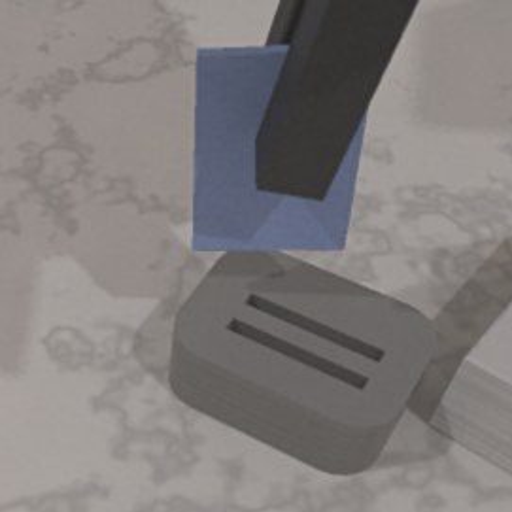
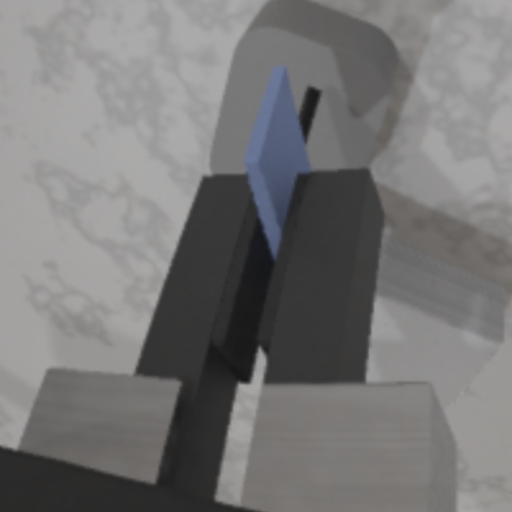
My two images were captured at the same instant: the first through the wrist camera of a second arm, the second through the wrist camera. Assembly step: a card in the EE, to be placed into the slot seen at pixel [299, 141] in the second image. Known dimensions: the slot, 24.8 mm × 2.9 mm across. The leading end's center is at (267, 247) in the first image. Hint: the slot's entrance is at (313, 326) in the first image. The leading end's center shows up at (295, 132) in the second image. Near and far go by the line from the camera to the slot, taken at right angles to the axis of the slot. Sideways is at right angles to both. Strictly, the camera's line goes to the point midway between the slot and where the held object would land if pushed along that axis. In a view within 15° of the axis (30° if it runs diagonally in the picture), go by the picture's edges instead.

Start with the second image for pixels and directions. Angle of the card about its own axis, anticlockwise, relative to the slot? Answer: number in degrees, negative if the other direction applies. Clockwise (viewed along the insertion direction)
28
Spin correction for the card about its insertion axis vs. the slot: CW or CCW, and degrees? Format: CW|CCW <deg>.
CW 28
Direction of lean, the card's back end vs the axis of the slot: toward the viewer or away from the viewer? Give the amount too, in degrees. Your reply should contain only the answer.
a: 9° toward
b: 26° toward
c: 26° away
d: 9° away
a
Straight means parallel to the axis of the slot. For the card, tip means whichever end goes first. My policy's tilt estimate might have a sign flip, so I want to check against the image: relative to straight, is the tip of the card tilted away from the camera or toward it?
The tip is tilted away from the camera.
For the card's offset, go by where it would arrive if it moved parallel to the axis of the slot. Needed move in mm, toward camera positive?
-10.8 mm
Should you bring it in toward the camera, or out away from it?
Out away from it
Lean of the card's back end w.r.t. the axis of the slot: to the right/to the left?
right
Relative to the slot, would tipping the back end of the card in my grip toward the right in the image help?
No
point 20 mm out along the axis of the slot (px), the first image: (340, 238)
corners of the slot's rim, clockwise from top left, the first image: (251, 292), (386, 351), (379, 362), (243, 303)
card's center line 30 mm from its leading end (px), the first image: (284, 62)
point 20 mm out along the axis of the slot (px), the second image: (272, 205)
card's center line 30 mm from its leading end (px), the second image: (276, 231)
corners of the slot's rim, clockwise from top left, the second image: (307, 85), (322, 90), (292, 192), (277, 187)
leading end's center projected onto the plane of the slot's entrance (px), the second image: (312, 94)
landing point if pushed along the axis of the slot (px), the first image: (255, 302)
